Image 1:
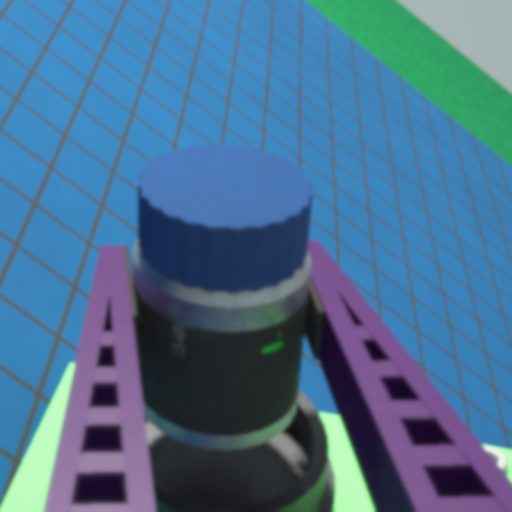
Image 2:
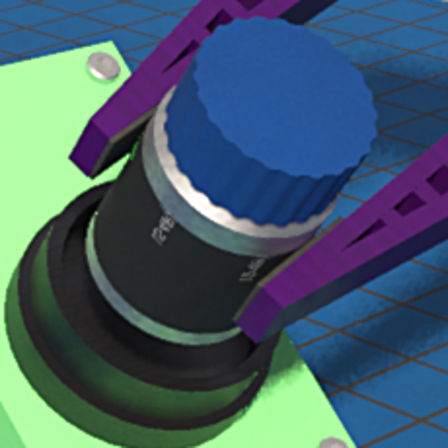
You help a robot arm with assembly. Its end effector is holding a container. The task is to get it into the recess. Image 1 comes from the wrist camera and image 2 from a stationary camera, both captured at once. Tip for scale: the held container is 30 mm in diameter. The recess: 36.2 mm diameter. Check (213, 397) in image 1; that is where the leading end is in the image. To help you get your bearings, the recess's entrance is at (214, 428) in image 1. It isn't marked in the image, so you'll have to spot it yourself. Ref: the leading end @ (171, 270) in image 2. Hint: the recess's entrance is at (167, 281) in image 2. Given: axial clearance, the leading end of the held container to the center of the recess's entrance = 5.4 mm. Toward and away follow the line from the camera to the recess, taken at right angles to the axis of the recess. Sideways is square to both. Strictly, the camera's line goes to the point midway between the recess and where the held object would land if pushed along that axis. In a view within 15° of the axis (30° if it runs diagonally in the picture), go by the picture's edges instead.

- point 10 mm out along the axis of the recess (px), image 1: (216, 386)
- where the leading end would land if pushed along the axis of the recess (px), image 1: (212, 419)
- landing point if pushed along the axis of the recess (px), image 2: (159, 288)

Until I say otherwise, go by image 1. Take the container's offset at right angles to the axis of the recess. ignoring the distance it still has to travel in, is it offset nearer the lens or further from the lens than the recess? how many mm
further from the lens, 2.2 mm

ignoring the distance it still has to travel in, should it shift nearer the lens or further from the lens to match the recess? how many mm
nearer the lens, 2.2 mm
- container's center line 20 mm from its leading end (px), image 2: (218, 198)

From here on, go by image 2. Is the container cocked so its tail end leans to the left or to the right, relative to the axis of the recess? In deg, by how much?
0 degrees
